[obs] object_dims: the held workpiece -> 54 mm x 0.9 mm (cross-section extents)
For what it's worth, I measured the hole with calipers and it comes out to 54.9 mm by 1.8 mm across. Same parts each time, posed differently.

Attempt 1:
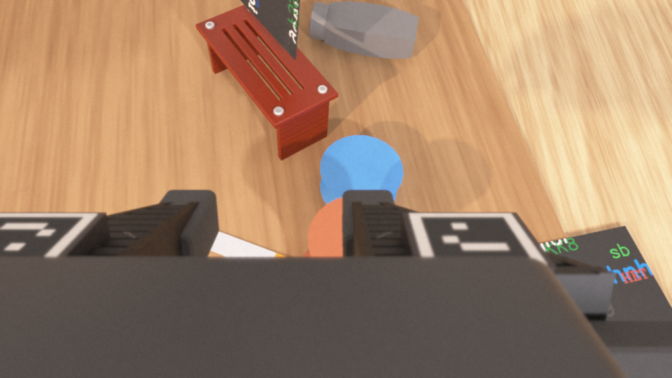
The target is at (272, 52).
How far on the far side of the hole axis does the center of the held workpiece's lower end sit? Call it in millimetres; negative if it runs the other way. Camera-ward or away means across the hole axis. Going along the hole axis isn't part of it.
8.0
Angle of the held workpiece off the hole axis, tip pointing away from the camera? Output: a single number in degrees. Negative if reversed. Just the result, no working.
0
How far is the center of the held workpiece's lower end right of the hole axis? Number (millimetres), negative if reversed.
-3.6

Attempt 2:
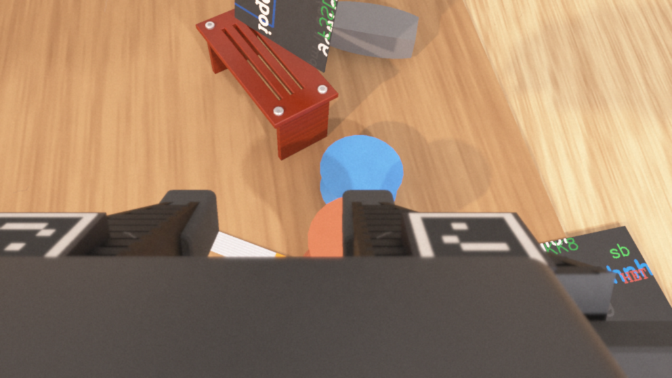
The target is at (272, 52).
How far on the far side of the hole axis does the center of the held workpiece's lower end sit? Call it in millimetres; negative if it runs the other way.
-5.5
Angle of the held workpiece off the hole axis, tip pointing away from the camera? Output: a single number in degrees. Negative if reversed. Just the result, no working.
-3
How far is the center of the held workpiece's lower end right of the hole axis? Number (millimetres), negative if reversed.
3.1

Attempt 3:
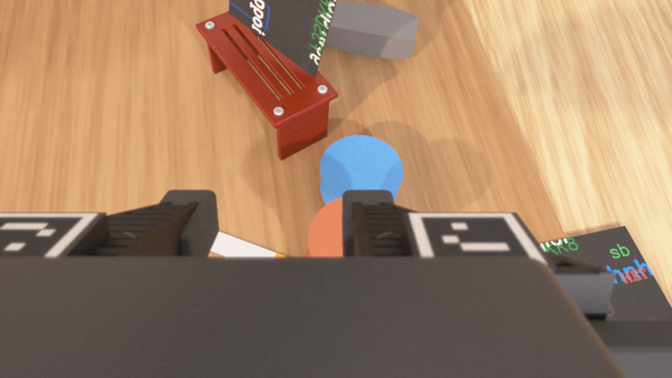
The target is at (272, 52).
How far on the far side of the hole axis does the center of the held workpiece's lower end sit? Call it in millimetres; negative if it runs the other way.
-0.1
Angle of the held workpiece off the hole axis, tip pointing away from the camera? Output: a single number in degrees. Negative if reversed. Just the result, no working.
7
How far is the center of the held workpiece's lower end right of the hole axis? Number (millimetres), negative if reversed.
-0.3

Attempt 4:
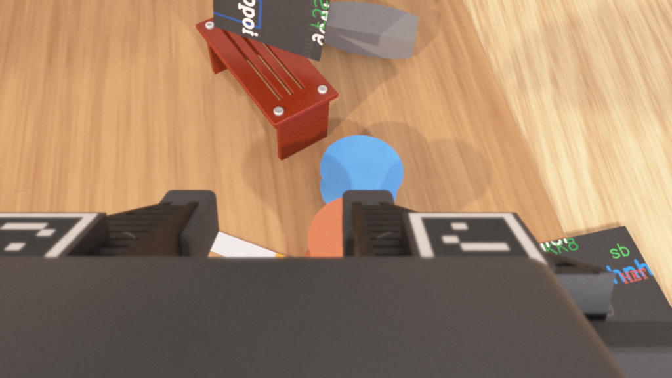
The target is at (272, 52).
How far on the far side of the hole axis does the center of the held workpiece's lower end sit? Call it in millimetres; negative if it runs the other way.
-2.5
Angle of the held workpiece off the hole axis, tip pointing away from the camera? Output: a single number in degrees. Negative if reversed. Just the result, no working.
-3
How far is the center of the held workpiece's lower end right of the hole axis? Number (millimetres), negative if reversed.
-2.6

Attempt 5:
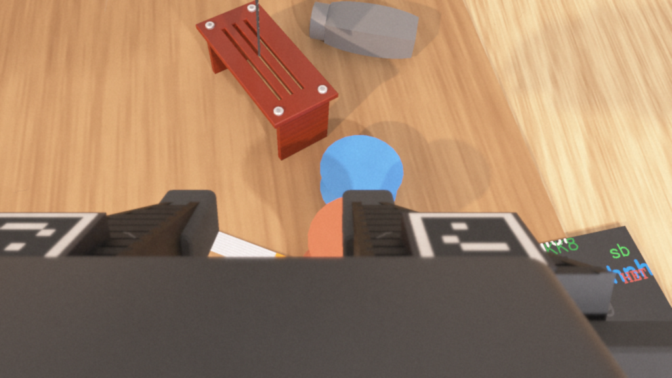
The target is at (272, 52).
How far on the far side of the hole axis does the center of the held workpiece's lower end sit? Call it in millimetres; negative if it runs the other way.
3.5
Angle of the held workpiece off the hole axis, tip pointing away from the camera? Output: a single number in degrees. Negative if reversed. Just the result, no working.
-13
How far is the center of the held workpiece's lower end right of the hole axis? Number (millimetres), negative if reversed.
-5.9

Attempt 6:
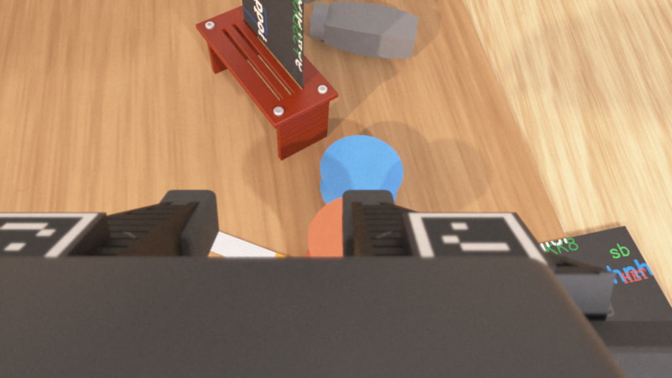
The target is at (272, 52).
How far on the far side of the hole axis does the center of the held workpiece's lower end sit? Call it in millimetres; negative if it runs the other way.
0.0
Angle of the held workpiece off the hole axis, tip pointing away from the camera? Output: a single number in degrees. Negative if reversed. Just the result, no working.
0
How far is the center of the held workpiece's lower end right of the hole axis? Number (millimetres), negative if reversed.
0.0
